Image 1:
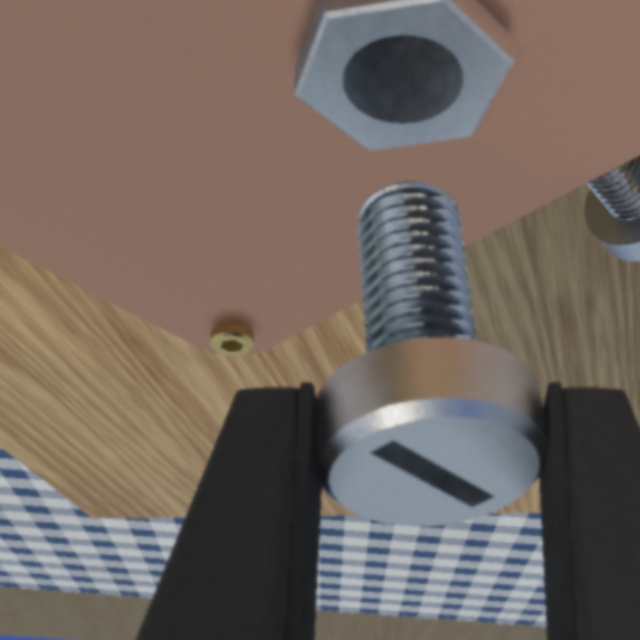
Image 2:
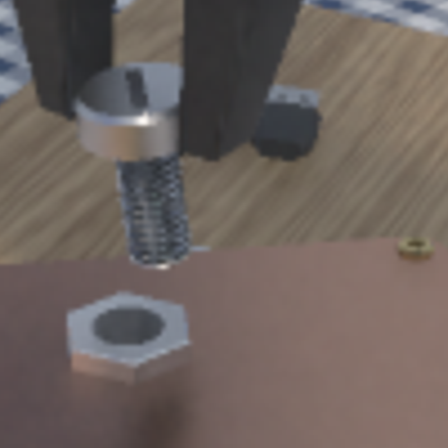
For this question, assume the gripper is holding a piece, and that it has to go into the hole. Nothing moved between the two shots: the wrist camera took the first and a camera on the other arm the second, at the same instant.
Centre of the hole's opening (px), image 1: (403, 81)
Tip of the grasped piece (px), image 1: (408, 215)
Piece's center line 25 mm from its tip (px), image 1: (430, 434)
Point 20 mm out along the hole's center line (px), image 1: (409, 254)
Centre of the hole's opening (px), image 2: (127, 325)
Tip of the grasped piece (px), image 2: (160, 252)
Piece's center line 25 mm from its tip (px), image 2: (140, 111)
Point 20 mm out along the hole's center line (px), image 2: (122, 211)
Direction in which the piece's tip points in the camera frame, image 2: [0.19, 0.87, 0.46]
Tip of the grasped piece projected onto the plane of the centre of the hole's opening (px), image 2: (162, 298)
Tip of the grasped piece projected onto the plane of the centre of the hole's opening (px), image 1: (405, 150)
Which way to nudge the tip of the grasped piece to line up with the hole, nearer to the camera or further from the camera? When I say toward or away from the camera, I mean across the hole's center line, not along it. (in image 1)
Nearer
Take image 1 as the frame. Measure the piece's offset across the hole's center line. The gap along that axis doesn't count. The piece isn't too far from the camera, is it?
Yes, it is.
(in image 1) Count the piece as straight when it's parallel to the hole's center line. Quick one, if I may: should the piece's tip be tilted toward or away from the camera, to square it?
Toward
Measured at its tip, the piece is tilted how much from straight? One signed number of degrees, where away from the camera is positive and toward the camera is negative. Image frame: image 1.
+5°
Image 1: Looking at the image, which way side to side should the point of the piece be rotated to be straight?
Right
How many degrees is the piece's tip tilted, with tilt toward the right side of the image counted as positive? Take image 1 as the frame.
-3°
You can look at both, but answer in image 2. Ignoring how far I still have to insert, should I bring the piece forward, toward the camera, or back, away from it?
I should bring it forward.
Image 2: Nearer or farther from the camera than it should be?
farther
